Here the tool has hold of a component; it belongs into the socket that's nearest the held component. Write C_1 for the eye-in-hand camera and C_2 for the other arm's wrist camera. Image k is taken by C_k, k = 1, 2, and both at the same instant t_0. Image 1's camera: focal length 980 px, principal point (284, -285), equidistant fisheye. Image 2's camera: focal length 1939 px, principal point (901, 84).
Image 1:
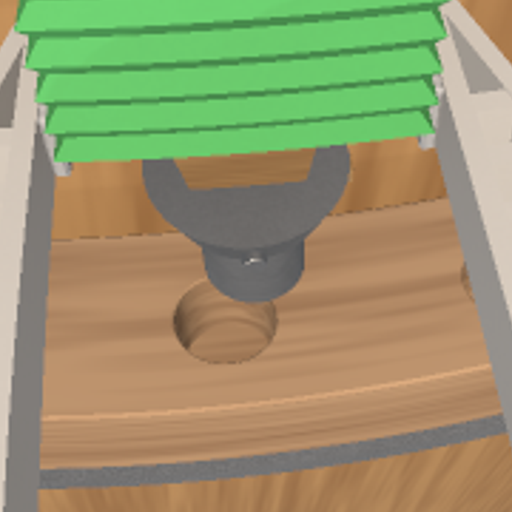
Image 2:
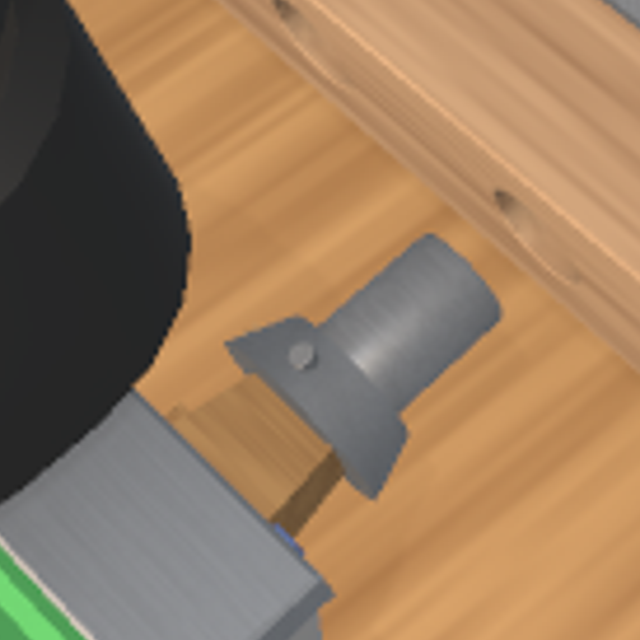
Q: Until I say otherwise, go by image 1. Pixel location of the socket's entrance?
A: (225, 318)
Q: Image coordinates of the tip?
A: (254, 263)
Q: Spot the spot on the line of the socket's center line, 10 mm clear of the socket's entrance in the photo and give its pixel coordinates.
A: (221, 293)
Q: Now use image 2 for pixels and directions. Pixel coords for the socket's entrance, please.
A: (536, 238)
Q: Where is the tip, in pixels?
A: (464, 274)
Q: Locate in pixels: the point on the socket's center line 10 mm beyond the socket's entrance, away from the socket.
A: (484, 284)
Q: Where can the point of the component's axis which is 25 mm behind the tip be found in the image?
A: (331, 394)
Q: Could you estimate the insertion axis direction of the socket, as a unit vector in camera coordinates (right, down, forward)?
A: [0.67, -0.62, 0.41]
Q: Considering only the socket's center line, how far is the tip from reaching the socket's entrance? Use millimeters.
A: 9.6 mm
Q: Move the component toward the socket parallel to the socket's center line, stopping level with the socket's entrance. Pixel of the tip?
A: (514, 232)
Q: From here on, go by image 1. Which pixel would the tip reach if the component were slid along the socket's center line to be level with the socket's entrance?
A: (256, 288)
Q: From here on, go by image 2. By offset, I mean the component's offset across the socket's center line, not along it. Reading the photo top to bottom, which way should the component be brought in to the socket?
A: Toward the bottom
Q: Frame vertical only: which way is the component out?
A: Toward the top
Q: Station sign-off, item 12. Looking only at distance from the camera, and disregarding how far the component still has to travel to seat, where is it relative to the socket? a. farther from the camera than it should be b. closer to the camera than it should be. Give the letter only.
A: a
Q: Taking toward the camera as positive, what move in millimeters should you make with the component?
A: 7.7 mm
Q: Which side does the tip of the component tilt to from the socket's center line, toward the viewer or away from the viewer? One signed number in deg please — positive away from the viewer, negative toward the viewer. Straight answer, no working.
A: 0
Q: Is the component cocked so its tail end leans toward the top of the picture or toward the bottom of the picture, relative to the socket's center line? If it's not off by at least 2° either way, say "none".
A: none
